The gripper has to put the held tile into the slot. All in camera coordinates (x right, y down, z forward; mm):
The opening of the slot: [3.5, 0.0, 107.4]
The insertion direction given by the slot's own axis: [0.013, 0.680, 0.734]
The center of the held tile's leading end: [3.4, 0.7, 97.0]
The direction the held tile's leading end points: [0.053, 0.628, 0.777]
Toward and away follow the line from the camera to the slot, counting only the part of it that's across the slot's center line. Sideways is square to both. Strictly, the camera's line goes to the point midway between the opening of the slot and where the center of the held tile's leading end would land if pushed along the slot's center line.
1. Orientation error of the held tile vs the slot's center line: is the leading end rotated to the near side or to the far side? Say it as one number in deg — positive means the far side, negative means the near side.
4
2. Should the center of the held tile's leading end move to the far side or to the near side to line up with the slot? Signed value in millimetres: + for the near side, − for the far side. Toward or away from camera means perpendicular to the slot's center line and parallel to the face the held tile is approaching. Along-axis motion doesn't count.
-7.6
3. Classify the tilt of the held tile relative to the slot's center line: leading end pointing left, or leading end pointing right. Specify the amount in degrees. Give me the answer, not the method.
Right, 2 deg
